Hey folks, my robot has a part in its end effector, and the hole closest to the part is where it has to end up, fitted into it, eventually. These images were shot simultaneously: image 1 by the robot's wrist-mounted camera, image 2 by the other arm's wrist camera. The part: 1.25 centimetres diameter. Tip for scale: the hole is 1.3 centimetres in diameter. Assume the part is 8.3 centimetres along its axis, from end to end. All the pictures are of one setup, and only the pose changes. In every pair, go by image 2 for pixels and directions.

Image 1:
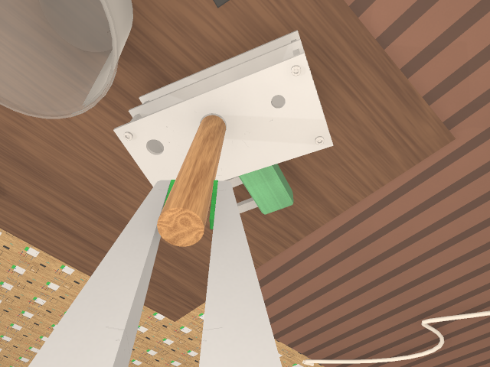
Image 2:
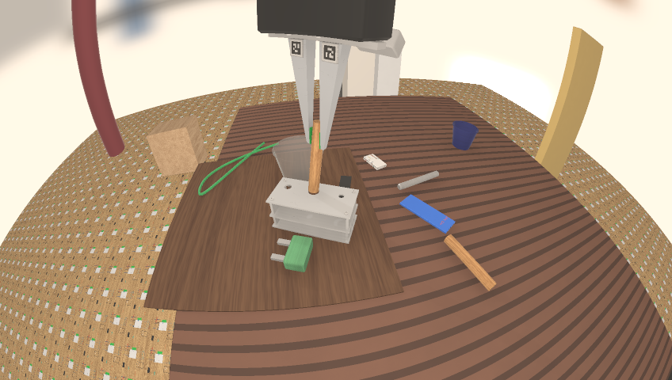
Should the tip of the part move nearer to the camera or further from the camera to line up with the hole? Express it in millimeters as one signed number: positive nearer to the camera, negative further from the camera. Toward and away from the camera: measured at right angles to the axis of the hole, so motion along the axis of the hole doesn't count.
-0.2

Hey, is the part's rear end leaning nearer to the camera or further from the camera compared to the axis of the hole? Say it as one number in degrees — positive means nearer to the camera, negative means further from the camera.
-5

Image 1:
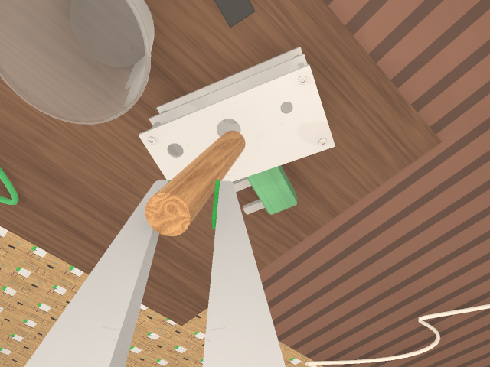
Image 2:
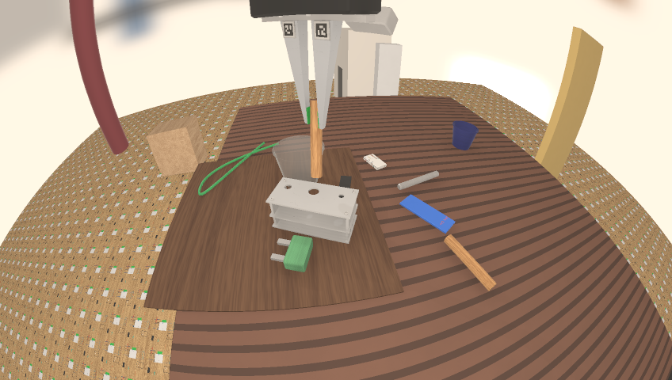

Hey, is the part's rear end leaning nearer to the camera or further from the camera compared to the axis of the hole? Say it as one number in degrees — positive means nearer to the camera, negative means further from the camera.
-15

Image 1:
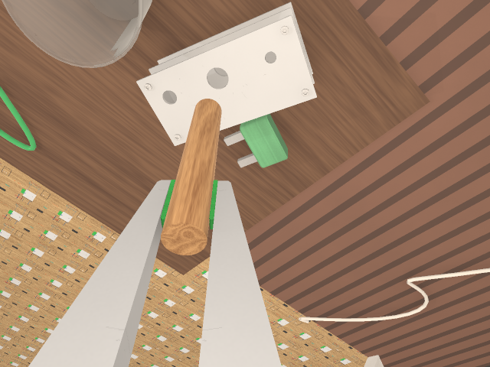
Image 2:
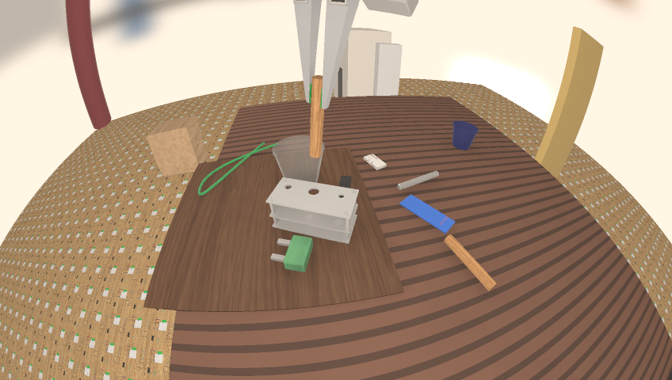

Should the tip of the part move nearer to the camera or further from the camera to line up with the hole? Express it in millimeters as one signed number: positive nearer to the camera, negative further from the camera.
-1.3

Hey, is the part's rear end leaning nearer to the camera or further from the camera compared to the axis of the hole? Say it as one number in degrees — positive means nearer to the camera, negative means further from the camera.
+4

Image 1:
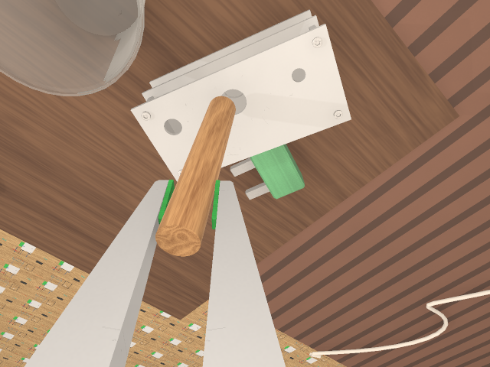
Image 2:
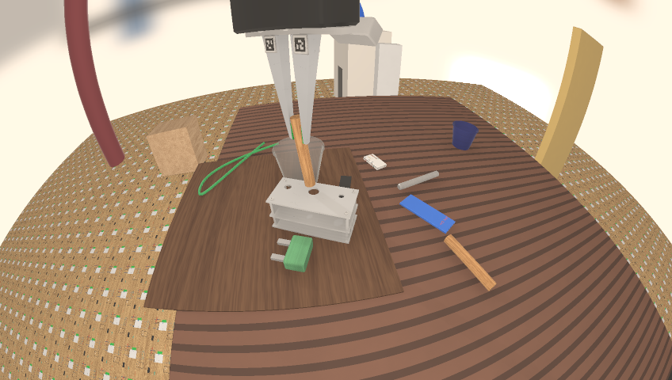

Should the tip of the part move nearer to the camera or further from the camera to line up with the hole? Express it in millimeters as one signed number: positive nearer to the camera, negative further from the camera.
+3.5

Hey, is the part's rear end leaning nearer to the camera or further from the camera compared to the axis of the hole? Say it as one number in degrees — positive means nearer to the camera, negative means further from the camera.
-2

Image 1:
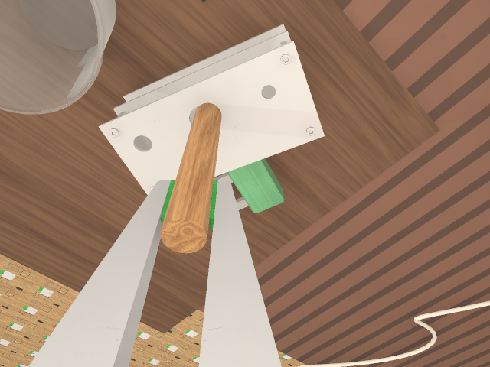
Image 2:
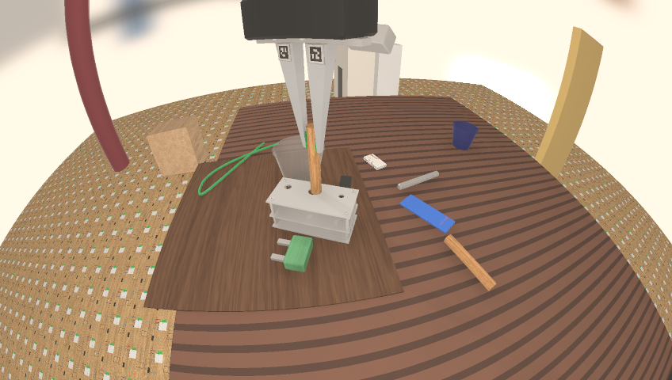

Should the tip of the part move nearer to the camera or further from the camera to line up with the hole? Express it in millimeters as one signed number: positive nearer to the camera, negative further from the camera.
-0.7

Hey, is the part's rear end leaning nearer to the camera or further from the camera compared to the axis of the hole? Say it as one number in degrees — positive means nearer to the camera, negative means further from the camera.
0
